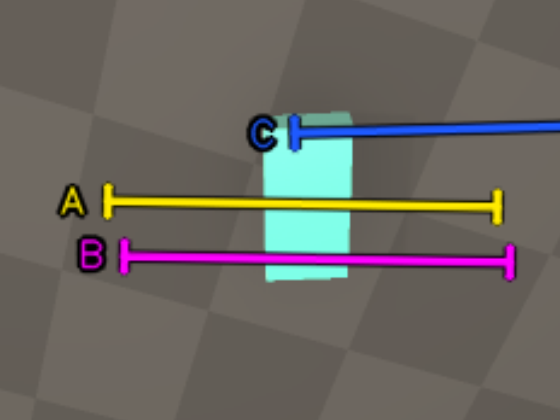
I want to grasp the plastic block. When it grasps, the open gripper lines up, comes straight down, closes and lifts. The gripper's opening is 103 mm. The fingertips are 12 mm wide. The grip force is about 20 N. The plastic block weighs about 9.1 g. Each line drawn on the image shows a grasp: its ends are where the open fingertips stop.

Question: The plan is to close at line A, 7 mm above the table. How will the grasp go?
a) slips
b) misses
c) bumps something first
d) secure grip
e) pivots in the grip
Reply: d
